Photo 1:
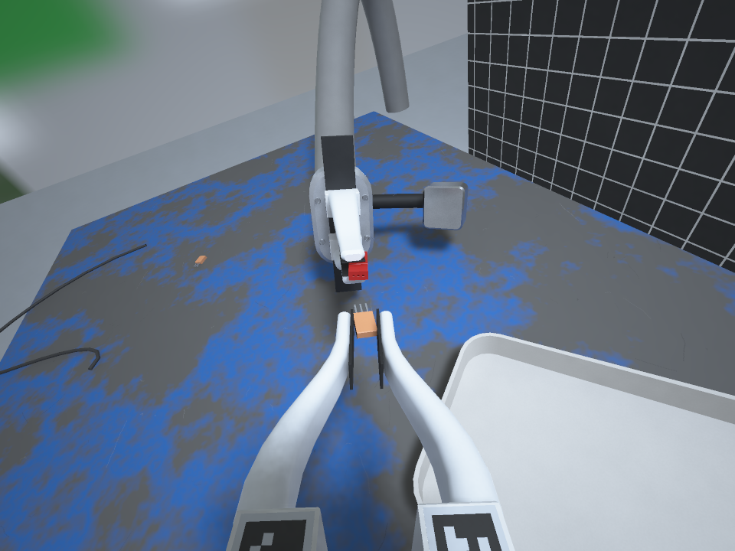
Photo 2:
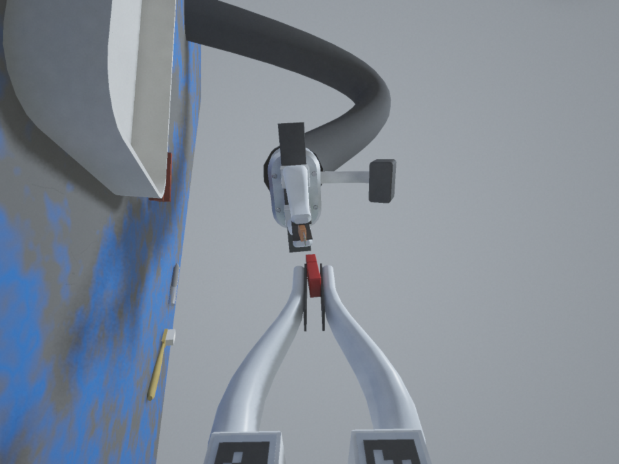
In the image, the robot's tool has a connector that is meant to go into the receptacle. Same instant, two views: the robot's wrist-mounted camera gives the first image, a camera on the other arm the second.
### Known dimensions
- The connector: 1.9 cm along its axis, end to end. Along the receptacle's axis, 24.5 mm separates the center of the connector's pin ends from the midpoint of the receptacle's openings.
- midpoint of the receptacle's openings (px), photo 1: (358, 275)
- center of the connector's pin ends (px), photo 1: (360, 304)
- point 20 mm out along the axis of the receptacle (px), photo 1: (358, 297)
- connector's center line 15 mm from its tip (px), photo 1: (365, 327)
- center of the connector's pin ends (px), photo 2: (305, 241)
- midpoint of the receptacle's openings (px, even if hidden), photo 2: (310, 262)
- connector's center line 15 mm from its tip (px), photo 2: (301, 229)
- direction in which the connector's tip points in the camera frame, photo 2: [0.19, 0.53, -0.83]
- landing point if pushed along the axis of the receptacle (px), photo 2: (308, 261)
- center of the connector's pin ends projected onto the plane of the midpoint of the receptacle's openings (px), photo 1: (360, 277)

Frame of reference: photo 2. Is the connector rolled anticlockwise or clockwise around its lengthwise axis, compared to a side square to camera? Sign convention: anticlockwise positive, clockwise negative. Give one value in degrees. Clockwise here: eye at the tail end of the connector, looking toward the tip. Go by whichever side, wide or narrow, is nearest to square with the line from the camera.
12

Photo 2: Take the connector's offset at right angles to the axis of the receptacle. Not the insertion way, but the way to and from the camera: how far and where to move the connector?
1.0 mm farther from the camera

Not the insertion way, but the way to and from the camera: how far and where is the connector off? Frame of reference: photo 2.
1.0 mm too close to the camera

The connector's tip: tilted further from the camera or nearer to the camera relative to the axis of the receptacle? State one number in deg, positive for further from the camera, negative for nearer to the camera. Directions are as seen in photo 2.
9

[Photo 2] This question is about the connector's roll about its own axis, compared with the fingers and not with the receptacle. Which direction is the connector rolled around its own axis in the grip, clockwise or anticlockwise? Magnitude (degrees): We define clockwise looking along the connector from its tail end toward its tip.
0°
